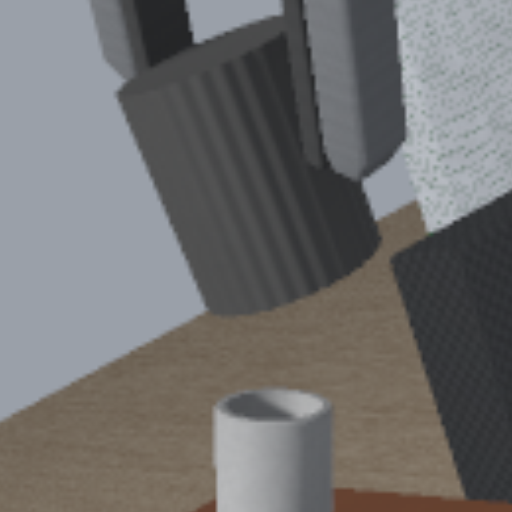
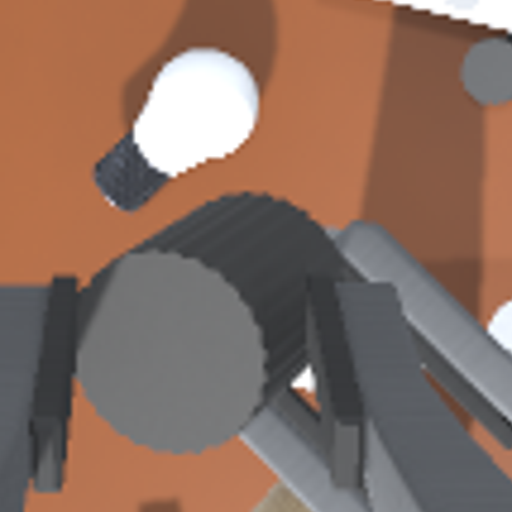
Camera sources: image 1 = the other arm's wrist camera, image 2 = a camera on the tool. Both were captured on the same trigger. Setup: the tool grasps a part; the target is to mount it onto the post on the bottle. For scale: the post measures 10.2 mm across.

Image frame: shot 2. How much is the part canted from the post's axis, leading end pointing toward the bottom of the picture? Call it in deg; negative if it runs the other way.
-18
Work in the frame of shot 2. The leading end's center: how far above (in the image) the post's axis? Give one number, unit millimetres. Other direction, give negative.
0
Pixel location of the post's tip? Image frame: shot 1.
(274,404)
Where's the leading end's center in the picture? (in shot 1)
(293,272)
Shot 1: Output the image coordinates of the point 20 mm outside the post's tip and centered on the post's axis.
(273,166)
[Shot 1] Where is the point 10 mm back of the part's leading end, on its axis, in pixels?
(248,157)
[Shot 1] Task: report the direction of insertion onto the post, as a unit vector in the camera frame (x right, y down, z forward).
[0.01, 0.92, 0.40]
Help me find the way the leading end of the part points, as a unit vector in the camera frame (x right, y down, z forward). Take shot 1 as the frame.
[0.37, 0.82, 0.44]
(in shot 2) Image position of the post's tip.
(252,291)
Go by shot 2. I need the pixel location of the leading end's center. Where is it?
(255,284)
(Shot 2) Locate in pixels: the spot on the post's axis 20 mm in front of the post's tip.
(210,281)
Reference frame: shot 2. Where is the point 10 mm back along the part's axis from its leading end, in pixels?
(209,320)
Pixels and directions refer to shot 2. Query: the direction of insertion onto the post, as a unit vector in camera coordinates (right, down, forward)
[0.23, 0.00, 0.97]
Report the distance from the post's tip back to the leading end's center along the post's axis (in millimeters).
12
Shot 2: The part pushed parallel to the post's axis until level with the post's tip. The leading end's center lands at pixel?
(277,290)
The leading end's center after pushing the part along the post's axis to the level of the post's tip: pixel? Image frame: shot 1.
(292,409)
